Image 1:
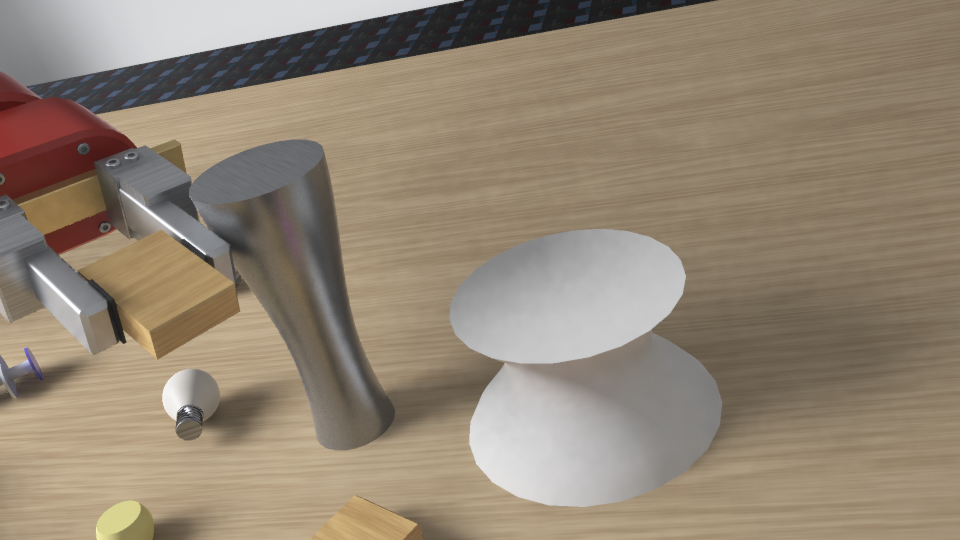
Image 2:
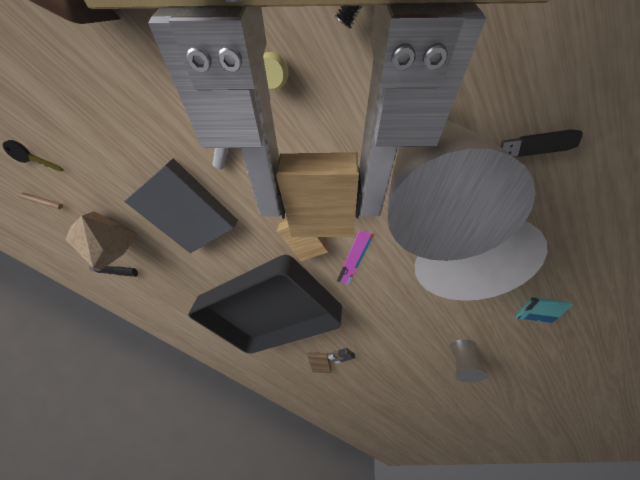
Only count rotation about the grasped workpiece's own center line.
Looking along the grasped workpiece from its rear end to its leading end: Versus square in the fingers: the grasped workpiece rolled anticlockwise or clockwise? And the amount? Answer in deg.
2° clockwise
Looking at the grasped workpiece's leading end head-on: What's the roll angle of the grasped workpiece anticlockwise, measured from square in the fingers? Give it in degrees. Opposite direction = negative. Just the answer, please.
2
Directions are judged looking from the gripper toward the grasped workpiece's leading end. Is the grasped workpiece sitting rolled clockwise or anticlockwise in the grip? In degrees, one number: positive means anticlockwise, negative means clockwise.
-2
